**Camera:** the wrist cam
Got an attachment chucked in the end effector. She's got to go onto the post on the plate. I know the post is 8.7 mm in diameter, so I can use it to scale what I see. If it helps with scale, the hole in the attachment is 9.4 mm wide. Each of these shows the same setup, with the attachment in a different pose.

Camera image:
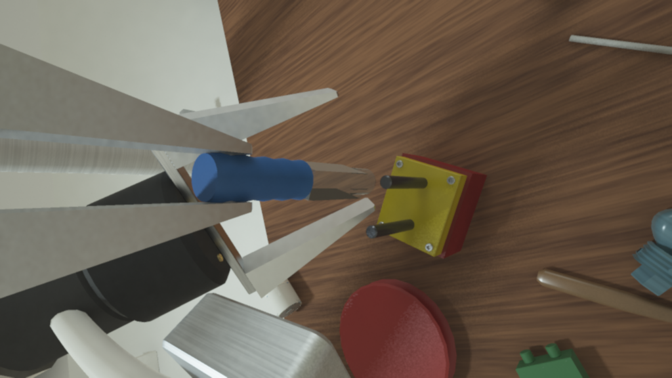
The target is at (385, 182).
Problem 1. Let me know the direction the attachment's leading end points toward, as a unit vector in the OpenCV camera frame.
[0.62, 0.00, 0.79]

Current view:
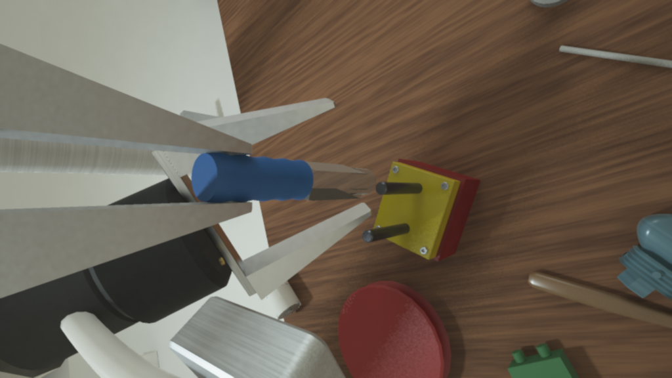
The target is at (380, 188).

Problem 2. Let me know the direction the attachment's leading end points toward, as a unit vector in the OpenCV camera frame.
[0.62, 0.00, 0.79]

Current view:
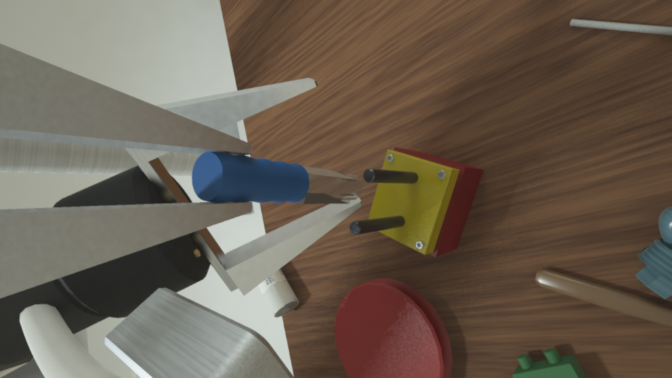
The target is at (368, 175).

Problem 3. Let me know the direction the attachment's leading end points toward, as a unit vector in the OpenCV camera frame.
[0.53, 0.04, 0.85]

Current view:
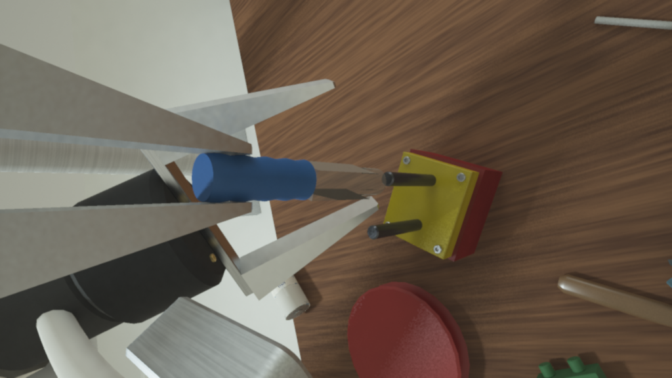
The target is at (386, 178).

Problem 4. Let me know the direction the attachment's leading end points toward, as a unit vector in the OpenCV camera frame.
[0.68, 0.00, 0.73]

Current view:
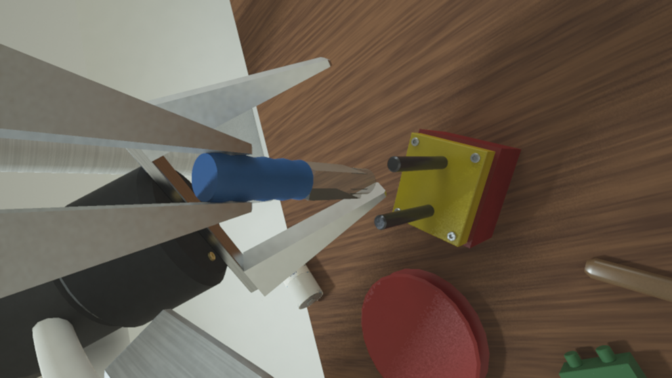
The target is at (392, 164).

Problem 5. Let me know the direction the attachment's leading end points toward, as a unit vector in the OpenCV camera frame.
[0.62, 0.00, 0.79]

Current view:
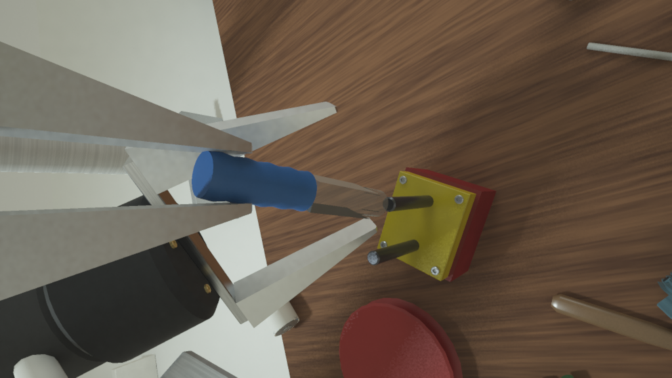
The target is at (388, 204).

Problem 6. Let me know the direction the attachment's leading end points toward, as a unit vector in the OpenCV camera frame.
[0.69, 0.14, 0.71]

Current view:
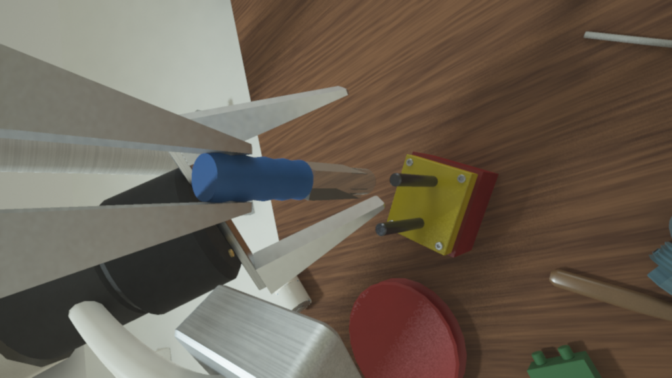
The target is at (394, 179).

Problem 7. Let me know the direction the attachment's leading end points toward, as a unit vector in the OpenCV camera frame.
[0.62, 0.00, 0.79]

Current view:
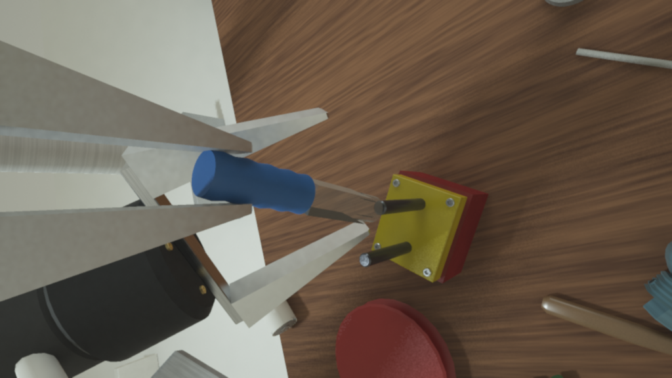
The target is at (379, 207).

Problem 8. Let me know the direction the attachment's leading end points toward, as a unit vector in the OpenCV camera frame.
[0.66, 0.17, 0.73]
